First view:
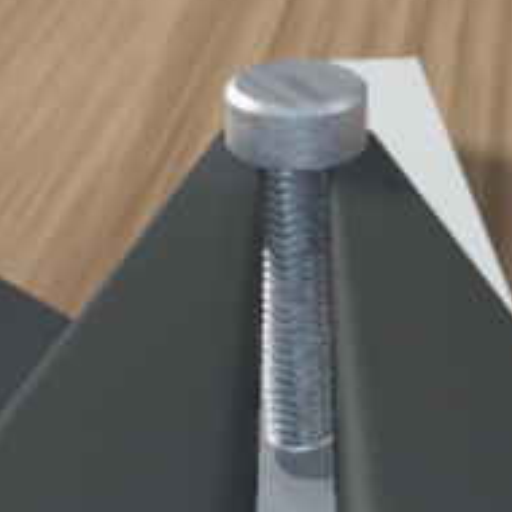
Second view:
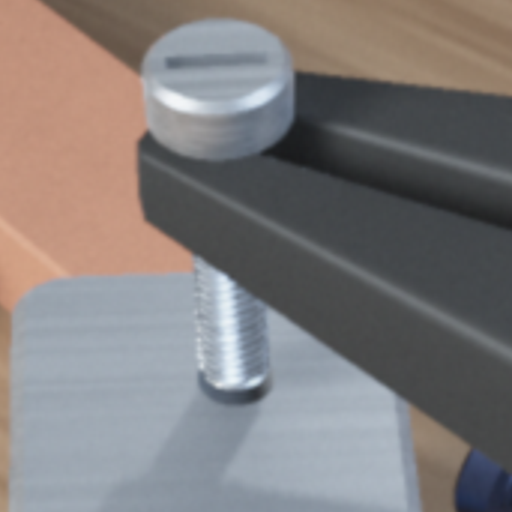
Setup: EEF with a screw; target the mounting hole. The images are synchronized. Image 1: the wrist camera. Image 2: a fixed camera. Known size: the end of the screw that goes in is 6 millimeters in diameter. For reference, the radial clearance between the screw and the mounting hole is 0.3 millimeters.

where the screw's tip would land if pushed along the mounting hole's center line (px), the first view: (299, 459)
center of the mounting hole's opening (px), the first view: (313, 455)
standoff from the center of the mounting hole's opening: 3 mm

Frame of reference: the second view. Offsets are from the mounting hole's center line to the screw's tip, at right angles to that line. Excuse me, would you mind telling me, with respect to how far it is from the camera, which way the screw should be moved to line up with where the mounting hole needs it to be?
Farther from the camera
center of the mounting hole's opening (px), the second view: (236, 378)
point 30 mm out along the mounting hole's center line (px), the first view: (314, 141)
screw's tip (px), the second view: (235, 366)

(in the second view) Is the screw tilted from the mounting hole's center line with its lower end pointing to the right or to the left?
right
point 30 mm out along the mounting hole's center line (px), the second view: (235, 102)
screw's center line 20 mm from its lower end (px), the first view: (298, 221)

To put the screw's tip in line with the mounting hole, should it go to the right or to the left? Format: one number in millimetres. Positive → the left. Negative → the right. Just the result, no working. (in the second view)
0
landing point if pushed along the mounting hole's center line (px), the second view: (235, 388)
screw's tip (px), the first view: (299, 433)
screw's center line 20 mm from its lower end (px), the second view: (224, 183)
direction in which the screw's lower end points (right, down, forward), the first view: [0.01, 0.96, 0.29]
